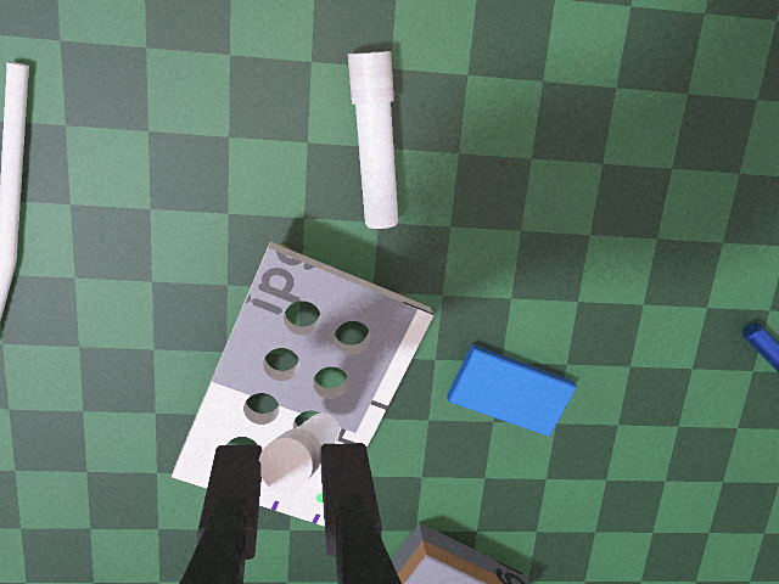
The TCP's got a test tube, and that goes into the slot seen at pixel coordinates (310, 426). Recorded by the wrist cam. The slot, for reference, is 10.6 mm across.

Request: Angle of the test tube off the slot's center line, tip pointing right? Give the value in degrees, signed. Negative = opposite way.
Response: 10

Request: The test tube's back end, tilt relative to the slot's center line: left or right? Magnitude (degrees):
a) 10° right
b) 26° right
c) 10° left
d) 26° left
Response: c

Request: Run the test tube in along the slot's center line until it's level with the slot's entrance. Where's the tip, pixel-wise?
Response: (322, 410)

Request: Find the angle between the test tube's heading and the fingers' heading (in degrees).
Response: 21°

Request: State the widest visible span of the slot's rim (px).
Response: 35 px

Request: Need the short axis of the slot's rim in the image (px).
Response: 31 px

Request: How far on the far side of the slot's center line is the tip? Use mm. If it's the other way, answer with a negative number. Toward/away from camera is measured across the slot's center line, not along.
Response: -5

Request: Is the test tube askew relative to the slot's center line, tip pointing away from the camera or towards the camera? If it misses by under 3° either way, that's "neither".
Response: away

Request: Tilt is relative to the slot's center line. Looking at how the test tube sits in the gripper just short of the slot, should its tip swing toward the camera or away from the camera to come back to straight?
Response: Its tip should swing 21° toward the camera.

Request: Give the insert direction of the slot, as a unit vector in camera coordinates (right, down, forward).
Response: [-0.10, -0.34, 0.94]

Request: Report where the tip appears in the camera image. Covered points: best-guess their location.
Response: (323, 430)

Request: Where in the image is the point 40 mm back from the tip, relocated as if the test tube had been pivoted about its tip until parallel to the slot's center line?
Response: (325, 515)

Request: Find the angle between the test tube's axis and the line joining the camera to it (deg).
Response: 13°

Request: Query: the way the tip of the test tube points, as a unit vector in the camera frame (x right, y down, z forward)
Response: [0.08, 0.02, 1.00]

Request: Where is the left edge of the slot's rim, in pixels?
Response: (292, 426)
